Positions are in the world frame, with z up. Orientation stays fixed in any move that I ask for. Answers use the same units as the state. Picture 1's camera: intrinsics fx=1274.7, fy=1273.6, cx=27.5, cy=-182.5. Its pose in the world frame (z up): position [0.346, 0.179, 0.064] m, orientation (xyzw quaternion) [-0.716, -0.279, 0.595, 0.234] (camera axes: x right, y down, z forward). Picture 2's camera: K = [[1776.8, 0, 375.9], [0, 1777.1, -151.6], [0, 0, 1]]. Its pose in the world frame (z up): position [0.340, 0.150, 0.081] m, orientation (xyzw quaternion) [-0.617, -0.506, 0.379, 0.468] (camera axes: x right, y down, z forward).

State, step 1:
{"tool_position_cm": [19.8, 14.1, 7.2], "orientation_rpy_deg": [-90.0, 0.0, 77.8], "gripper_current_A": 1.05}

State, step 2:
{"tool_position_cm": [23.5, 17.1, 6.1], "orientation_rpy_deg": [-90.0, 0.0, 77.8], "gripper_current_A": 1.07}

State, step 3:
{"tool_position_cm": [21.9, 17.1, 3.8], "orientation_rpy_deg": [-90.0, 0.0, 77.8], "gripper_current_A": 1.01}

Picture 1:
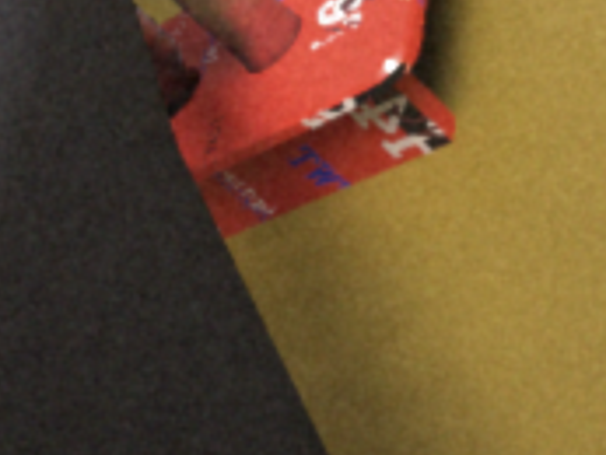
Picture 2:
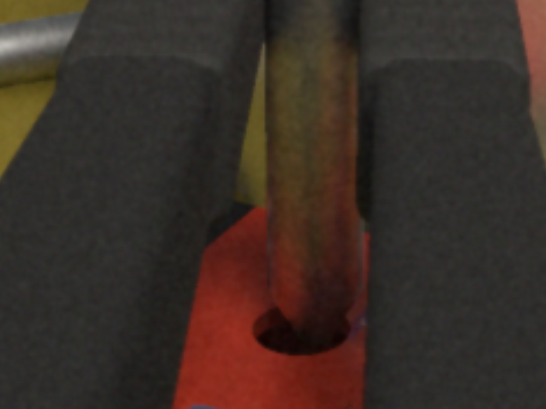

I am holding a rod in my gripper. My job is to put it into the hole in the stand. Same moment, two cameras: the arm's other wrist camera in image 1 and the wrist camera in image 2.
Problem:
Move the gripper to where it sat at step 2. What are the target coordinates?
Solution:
[23.5, 17.1, 6.1]
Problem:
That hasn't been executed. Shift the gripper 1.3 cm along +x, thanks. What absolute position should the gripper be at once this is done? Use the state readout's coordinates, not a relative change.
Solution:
[23.2, 17.1, 3.8]
